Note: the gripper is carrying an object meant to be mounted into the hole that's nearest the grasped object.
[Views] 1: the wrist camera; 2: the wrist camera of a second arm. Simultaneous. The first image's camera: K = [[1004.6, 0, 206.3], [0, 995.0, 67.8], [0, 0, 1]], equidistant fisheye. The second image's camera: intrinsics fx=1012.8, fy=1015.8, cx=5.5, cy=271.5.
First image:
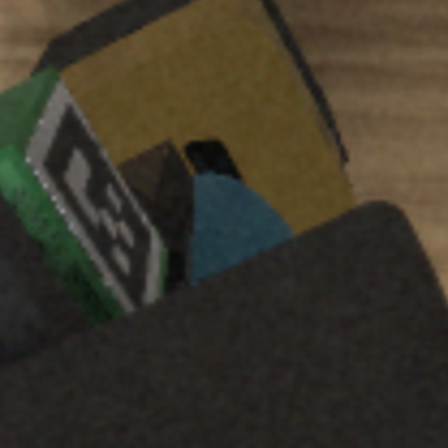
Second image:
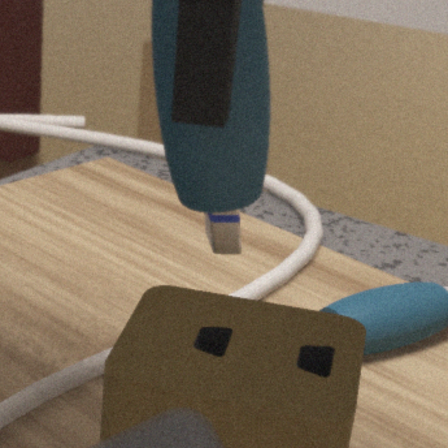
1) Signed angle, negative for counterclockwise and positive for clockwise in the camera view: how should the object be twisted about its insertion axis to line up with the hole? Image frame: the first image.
21°
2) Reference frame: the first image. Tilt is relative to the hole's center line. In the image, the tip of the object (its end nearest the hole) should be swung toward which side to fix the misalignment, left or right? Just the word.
right
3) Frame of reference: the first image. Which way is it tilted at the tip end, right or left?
left
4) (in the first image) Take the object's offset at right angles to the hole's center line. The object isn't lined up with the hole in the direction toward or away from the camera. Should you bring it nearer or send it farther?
Farther
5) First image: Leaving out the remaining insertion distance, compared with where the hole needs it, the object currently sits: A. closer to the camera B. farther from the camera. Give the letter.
A
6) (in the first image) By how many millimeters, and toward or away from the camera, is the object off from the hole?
3 mm toward the camera.
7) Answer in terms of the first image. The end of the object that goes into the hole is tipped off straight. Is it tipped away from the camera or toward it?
away
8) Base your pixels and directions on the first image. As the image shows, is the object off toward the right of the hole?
No
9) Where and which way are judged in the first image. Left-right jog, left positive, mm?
-2 mm
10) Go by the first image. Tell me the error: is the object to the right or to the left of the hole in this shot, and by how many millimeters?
To the left, 2 millimeters
